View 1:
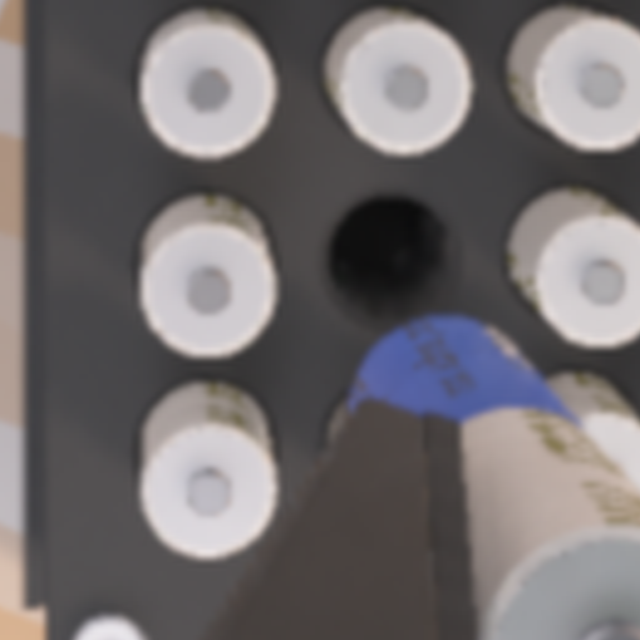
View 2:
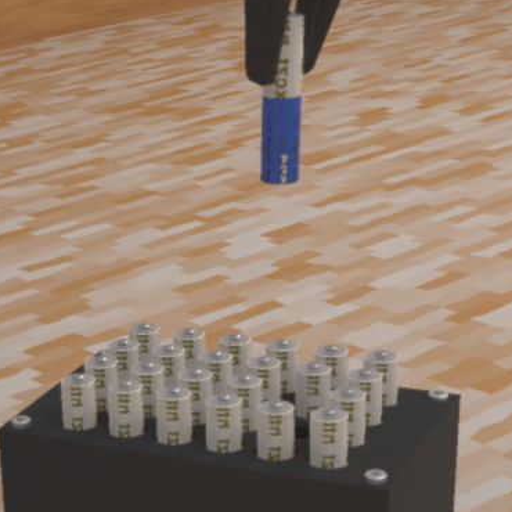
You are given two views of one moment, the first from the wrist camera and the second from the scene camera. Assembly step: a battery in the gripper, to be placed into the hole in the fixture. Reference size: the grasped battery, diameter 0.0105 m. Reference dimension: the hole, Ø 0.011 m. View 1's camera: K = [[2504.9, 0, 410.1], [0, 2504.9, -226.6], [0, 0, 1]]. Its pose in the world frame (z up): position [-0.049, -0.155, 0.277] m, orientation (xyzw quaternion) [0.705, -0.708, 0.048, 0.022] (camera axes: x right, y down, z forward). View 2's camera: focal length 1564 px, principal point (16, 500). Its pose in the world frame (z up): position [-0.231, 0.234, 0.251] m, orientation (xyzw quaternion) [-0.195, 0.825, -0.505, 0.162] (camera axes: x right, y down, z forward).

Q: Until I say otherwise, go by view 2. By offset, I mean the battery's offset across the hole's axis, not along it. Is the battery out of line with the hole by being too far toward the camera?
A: Yes
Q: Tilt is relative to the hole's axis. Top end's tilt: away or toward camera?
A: away
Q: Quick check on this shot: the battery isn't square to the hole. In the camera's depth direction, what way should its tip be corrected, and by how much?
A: Away from the camera, 2°
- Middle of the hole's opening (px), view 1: (391, 258)
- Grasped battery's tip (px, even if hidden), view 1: (441, 409)
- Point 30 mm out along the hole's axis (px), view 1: (427, 321)
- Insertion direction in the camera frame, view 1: [-0.10, 0.04, 0.99]
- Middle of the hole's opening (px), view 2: (294, 430)
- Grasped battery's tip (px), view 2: (279, 180)
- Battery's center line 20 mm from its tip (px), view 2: (281, 107)
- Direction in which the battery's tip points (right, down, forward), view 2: [0.04, 0.91, 0.41]
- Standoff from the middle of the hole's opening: 76 mm
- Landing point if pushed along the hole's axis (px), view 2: (278, 434)
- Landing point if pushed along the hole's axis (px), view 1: (344, 218)
